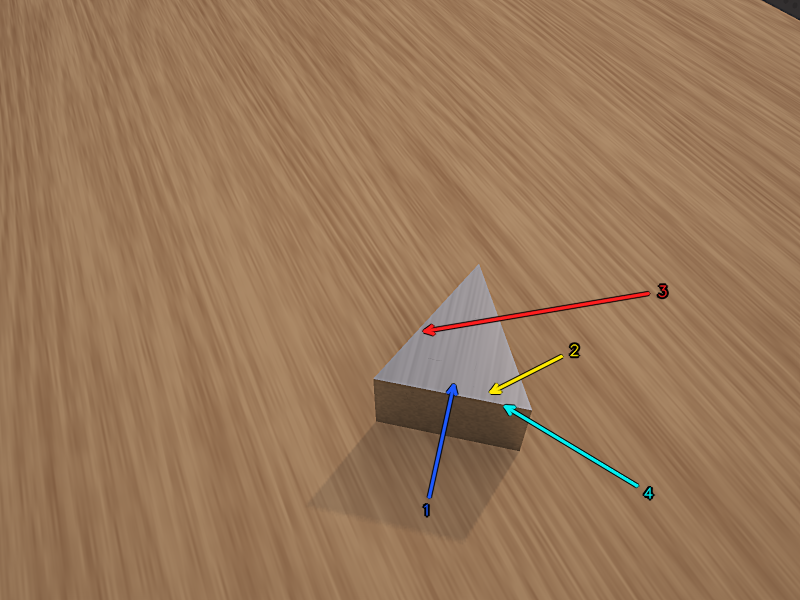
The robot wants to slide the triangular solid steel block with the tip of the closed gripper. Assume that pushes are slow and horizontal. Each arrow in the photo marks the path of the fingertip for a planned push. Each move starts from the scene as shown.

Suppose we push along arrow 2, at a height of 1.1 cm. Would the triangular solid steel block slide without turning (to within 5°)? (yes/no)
no

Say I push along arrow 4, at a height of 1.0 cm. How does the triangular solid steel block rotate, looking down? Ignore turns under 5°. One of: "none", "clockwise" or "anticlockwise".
clockwise
